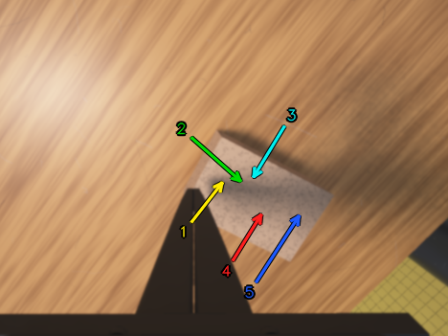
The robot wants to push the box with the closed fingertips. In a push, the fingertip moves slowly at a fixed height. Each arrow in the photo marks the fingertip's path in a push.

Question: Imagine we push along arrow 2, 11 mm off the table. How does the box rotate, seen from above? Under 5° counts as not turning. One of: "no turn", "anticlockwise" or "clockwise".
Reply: no turn
